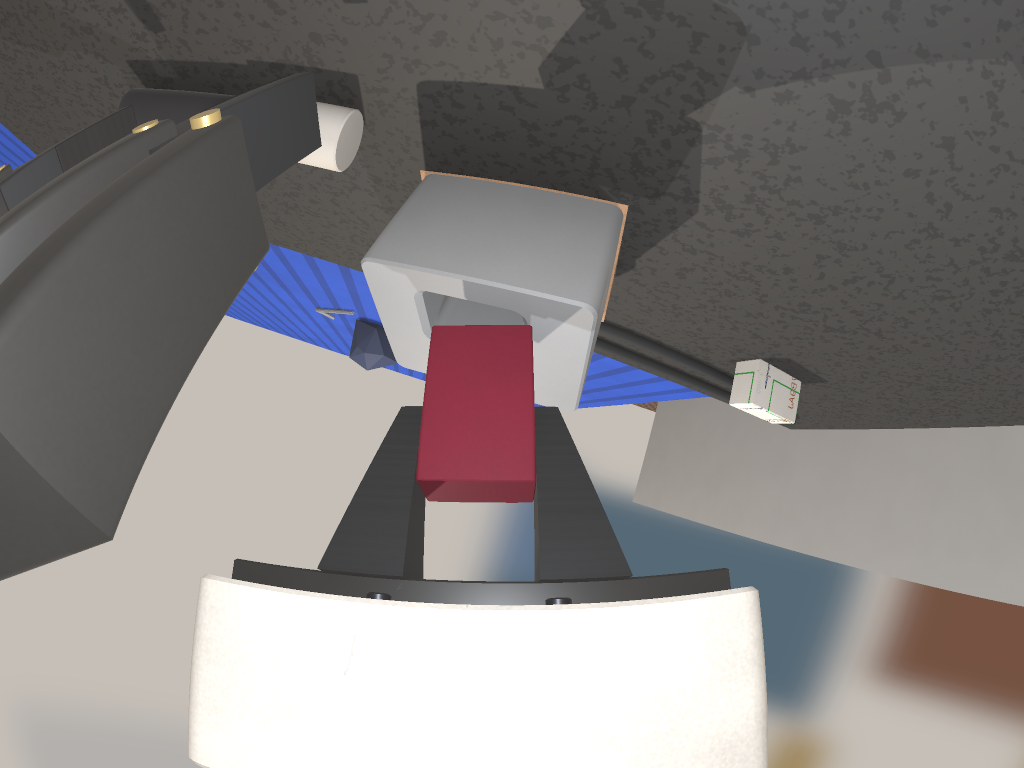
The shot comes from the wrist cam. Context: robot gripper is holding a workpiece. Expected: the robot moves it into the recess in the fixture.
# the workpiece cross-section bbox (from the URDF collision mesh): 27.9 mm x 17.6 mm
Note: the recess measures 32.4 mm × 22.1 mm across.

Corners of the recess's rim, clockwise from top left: (418, 293), (521, 317), (520, 360), (429, 337)

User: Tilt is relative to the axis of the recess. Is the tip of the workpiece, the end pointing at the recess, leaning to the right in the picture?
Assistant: No

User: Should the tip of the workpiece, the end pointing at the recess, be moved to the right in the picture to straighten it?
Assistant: Yes
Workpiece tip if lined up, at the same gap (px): (462, 346)
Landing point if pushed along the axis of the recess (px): (491, 324)
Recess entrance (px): (471, 328)

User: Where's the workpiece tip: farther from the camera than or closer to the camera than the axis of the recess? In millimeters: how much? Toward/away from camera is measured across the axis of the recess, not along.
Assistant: 6.5 mm closer

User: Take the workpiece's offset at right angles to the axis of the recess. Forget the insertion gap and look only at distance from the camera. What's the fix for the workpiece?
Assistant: Move it away from the camera.
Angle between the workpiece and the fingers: 0 degrees
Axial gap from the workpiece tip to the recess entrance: 7.5 mm
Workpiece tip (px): (483, 343)
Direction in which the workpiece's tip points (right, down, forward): [0.00, -0.86, 0.52]

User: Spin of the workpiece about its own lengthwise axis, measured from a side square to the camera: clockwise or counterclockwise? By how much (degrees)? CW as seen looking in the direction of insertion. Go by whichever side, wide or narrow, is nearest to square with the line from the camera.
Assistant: 4 degrees counterclockwise
